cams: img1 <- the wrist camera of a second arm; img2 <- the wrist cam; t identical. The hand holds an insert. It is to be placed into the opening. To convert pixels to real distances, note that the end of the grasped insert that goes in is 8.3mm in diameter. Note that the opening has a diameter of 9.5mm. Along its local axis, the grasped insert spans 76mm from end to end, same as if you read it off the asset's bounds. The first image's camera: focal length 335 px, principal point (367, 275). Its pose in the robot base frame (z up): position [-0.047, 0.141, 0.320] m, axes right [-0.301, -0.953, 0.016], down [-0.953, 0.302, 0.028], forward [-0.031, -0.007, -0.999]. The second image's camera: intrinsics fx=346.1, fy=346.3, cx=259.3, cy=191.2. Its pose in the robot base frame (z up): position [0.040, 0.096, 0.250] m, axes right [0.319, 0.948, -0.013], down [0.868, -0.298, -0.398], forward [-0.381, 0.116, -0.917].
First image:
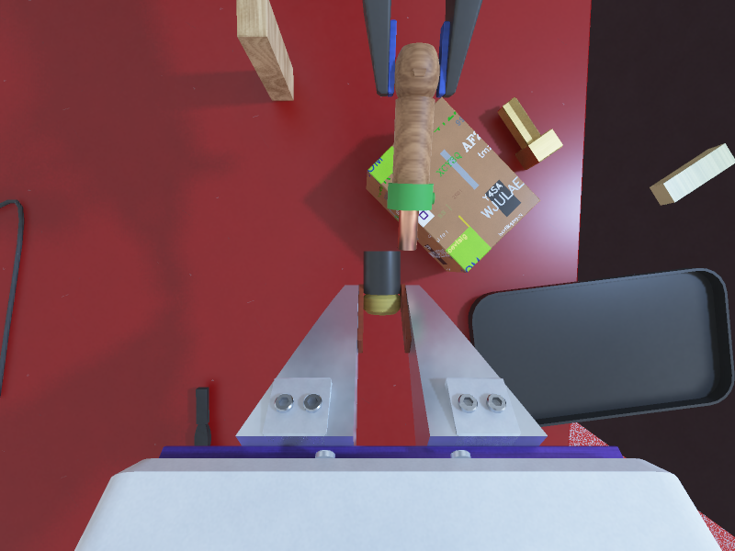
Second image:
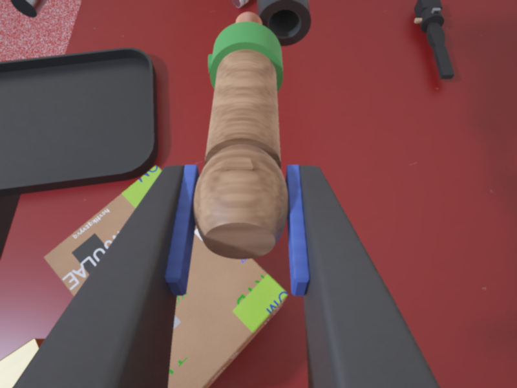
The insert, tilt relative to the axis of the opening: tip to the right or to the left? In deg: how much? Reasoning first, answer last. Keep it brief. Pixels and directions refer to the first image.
Tip at (407, 248)
50 mm back along its center line: (413, 124)
If it were straight, that would be at (408, 131)
The difference has a component of 4.5 px to the right
At about 2.45 px/mm, that's 4.5 / 2.45 = 1.8 mm
Its rear end leans asin(1.8 / 50) = 2° that way, so its tip points to the left
Answer: Left, 2°
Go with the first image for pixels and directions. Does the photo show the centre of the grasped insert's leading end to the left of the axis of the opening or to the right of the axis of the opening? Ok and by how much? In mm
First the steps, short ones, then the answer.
Tip at (407, 248), opening at (381, 251)
Gap along the axis ≈ 1.0 mm
Pushed straight in, it lands at (407, 251)
Its miss has a component of 25.0 px to the right
Scale that way ≈ 2.29 px/mm
Offset = 25.0 / 2.29 = 10.9 mm
Answer: Right, 10.9 mm
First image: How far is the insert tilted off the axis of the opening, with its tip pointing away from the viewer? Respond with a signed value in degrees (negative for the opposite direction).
13
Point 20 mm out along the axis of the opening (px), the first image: (382, 205)
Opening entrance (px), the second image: (284, 24)
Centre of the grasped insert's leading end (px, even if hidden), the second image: (248, 25)
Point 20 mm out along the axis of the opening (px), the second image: (287, 73)
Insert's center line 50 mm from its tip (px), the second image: (244, 137)
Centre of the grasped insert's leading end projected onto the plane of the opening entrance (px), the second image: (248, 23)
